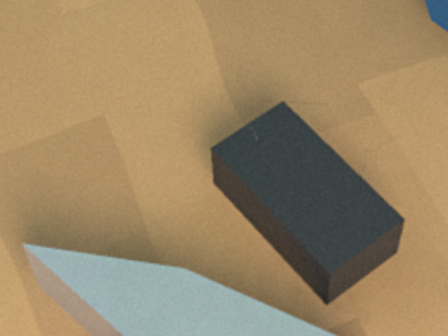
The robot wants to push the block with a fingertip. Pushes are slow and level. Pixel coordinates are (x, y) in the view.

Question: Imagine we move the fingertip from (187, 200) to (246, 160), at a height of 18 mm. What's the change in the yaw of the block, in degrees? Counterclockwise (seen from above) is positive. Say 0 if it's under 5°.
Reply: -15
